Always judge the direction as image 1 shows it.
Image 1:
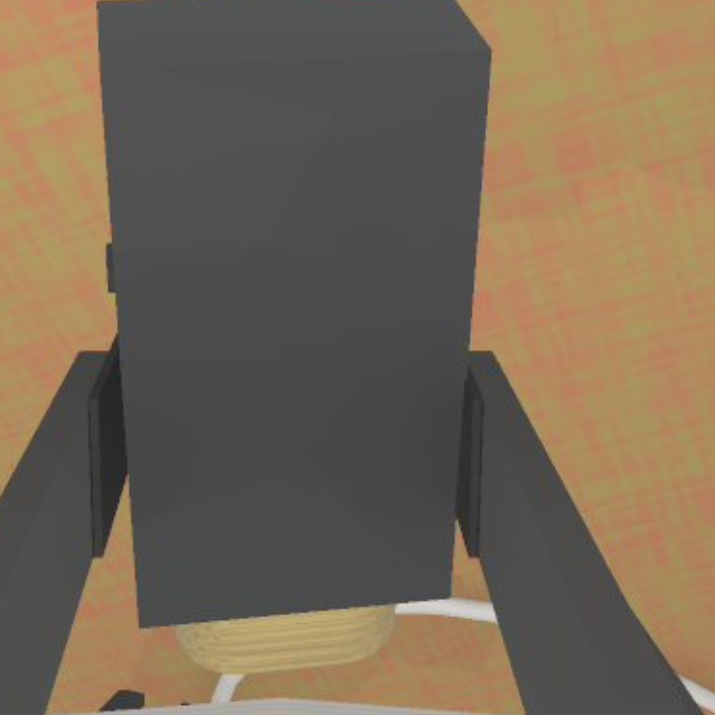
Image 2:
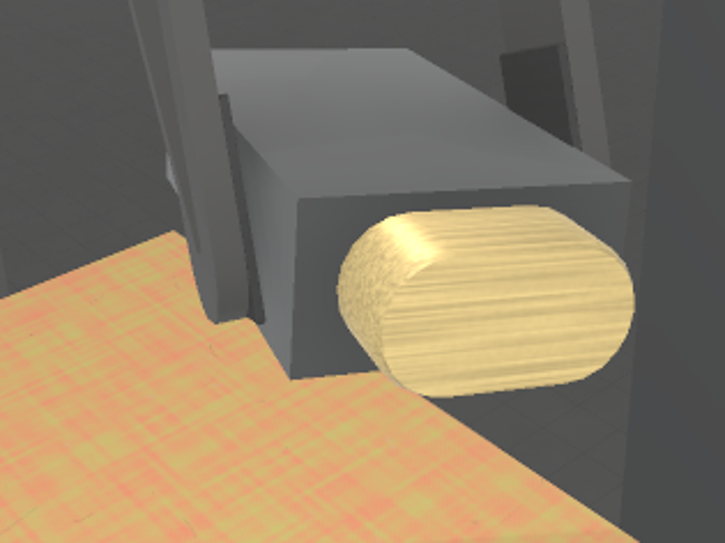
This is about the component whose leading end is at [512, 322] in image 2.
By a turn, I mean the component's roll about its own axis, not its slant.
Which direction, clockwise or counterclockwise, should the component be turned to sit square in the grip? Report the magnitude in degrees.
8° clockwise
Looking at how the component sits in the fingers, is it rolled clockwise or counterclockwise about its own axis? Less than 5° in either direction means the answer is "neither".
counterclockwise
